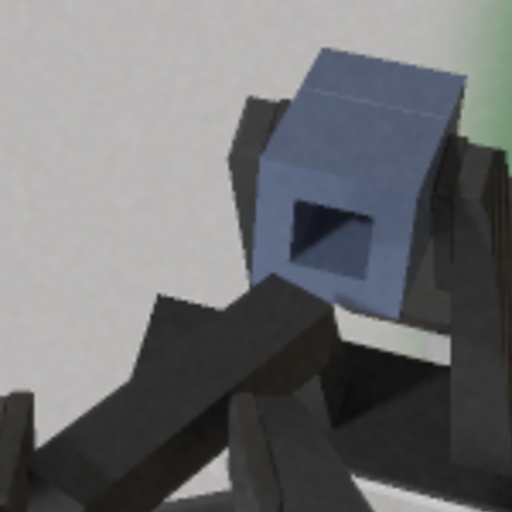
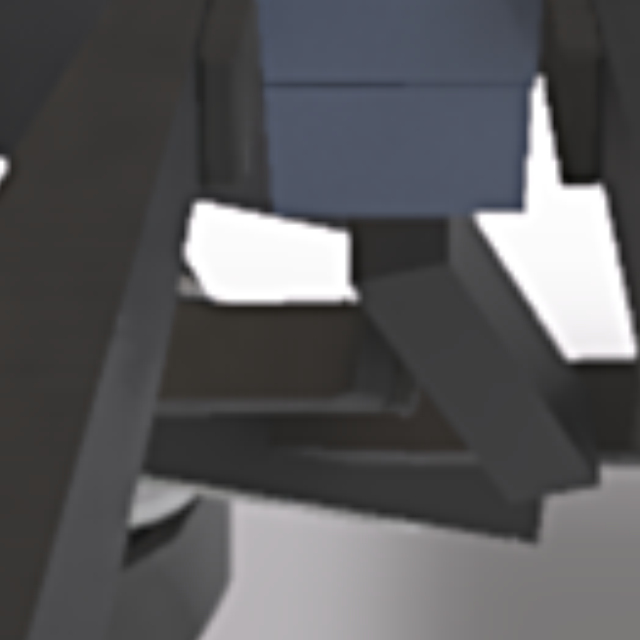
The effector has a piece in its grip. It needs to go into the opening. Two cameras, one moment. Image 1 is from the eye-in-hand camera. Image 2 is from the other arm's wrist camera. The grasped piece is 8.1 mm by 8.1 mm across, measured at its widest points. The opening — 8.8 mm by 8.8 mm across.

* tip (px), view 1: [300, 318]
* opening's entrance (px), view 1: [330, 240]
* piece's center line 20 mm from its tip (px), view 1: [175, 417]
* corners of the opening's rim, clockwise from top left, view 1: [294, 198], [374, 217], [365, 281], [289, 263]
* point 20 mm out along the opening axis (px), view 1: [276, 354]
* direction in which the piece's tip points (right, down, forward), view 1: [0.65, -0.49, 0.58]
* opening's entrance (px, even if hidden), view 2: [400, 114]
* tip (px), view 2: [397, 227]
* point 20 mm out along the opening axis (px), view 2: [400, 268]
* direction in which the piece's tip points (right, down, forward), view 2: [-0.35, -0.63, -0.69]
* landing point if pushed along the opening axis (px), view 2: [397, 133]
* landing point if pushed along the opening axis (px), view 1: [331, 252]
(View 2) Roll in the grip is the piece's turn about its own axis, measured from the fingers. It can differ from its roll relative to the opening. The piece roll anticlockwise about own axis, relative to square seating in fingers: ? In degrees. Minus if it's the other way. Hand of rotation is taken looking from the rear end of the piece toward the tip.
0
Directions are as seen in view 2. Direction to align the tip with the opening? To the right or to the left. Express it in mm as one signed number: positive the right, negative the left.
0.2
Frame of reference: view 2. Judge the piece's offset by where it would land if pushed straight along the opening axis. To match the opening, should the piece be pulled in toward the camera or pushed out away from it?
Pushed out
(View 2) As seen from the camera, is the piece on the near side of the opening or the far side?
near
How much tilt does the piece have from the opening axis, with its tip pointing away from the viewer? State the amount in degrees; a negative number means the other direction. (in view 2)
0
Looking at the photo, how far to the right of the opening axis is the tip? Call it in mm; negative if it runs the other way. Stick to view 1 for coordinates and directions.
0.6
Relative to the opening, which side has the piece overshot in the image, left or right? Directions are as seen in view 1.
Right
